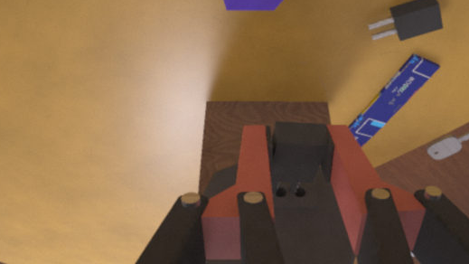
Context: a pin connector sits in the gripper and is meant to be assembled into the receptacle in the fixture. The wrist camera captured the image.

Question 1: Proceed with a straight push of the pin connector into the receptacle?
Not yet. Tilt the pin connector's tail end 5 degrees left, pivoting on its tip. Move the pin connector 3 mm right. Then guide it straight in.
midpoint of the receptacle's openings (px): (290, 191)
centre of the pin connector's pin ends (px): (283, 189)
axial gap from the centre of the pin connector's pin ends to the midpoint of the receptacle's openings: 2 mm
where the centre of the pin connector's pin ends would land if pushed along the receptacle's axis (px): (282, 191)
